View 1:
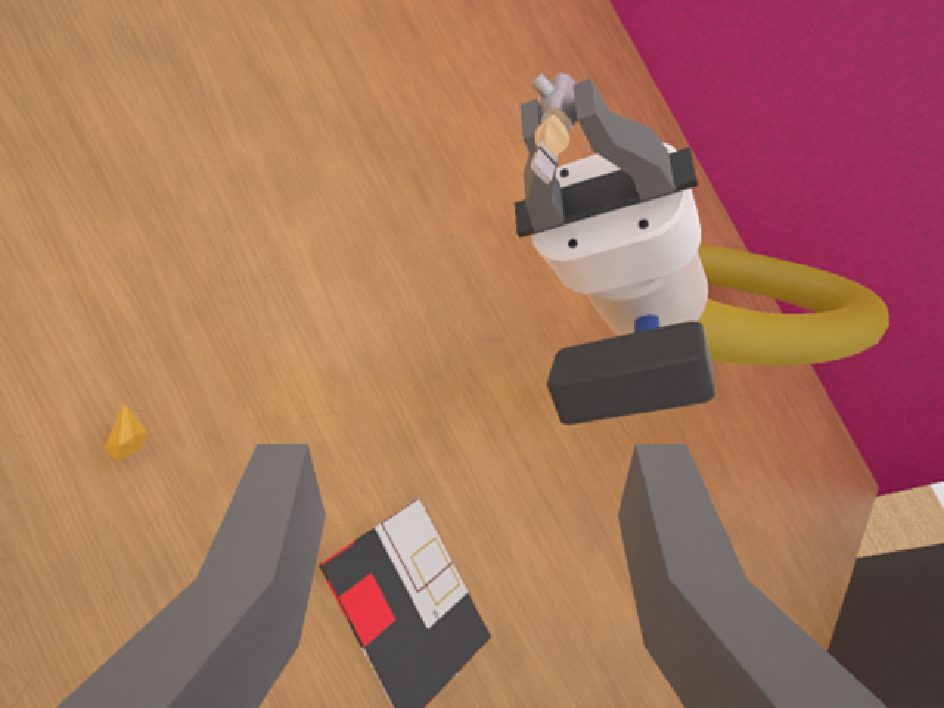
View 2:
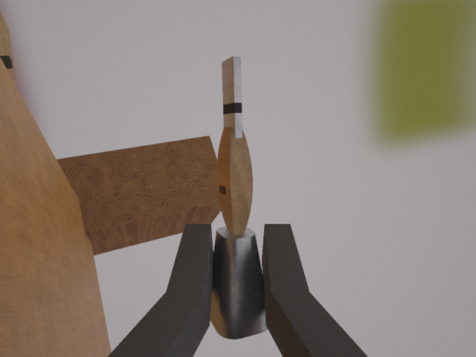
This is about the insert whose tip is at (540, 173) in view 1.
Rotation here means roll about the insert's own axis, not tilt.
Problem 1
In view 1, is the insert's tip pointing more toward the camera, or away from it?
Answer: Toward
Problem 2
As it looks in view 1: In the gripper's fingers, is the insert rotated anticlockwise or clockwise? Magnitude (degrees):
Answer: Anticlockwise, 22°
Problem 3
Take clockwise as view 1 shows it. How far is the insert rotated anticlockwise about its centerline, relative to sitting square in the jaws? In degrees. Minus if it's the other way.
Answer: 22
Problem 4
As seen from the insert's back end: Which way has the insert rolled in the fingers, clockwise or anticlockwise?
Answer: Clockwise
